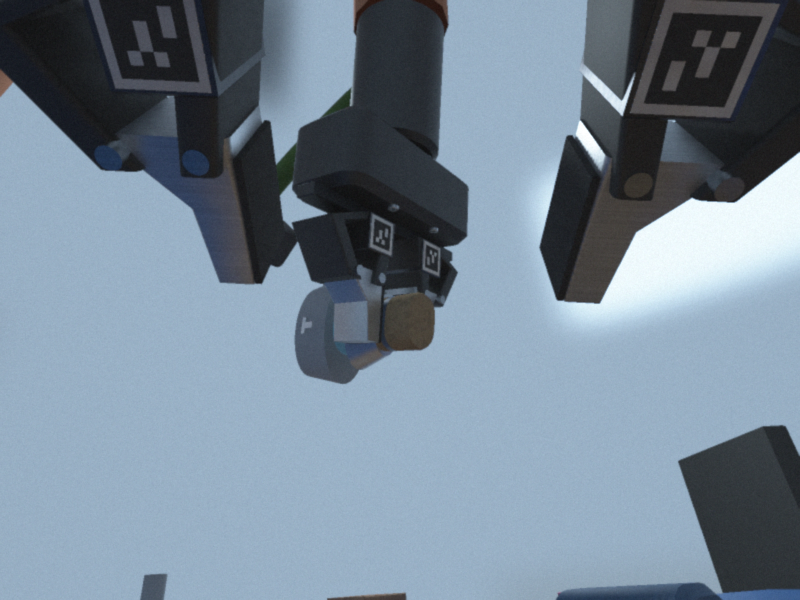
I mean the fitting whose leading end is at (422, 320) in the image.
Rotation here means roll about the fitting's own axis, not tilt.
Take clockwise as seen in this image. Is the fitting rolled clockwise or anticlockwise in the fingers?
Clockwise
